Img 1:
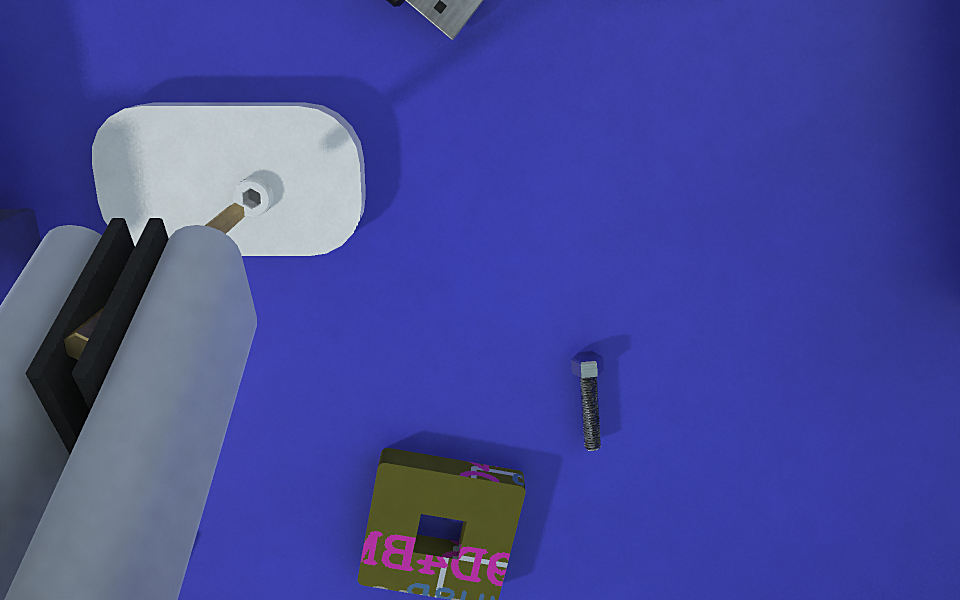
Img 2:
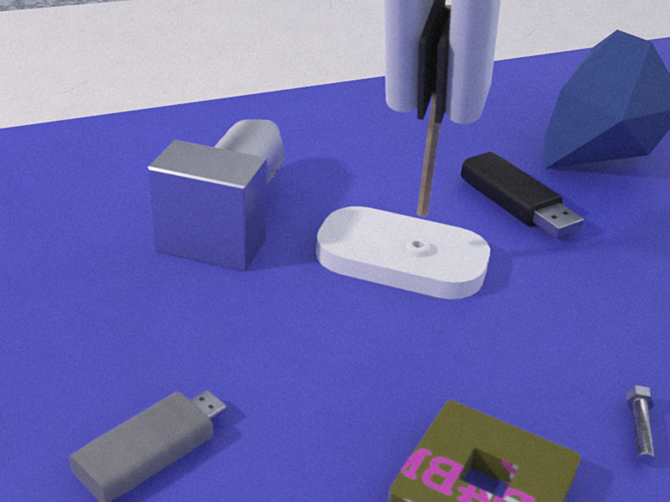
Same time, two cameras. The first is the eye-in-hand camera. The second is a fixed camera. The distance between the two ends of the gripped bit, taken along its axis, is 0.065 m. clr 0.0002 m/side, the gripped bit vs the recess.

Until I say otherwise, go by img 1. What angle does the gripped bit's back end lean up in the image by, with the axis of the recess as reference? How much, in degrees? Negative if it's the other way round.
0
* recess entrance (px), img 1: (251, 198)
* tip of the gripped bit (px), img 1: (236, 211)
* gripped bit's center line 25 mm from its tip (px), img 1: (193, 248)
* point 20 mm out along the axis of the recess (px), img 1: (222, 223)
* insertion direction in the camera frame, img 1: [0.00, -0.33, 0.94]
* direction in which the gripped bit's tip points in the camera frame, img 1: [0.00, -0.34, 0.94]
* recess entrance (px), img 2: (418, 243)
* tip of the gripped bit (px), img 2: (422, 213)
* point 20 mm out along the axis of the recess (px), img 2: (425, 189)
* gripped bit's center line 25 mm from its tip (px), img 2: (432, 141)
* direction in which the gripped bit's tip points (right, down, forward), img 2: [-0.06, 0.81, 0.58]
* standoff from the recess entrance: 0.011 m
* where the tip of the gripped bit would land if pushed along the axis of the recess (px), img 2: (418, 244)
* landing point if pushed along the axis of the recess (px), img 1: (251, 198)

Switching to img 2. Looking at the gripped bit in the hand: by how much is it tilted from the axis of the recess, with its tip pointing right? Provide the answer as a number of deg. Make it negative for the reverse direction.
0
